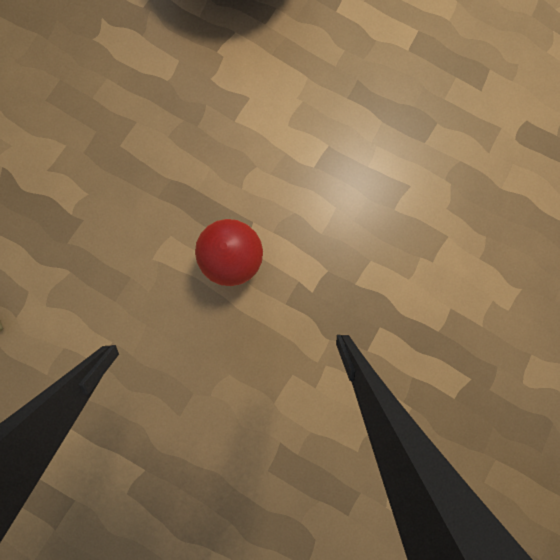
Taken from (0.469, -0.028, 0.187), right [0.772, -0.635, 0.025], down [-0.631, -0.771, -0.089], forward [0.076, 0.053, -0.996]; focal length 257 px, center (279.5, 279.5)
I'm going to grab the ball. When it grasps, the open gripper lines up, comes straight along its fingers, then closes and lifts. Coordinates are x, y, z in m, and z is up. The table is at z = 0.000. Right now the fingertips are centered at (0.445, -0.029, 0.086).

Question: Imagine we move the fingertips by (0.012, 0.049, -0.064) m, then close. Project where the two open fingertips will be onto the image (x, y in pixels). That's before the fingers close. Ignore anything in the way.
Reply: (147, 258) and (276, 254)

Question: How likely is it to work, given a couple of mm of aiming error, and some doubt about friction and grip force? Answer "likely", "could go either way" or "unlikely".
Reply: likely

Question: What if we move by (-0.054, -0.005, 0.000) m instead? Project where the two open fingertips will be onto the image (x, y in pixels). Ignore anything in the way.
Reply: (3, 456) and (233, 443)

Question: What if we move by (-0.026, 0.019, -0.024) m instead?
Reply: (79, 343) and (256, 335)
